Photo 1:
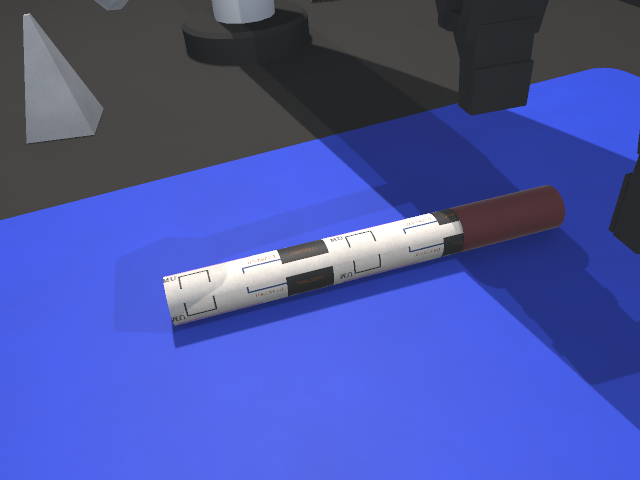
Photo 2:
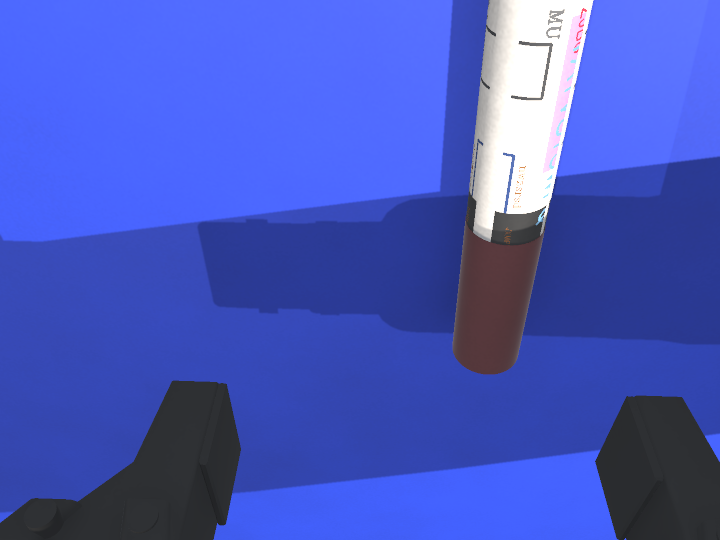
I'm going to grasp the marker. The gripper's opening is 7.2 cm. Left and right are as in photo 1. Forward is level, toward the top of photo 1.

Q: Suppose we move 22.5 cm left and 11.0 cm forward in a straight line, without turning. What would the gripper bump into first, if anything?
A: The steel pyramid
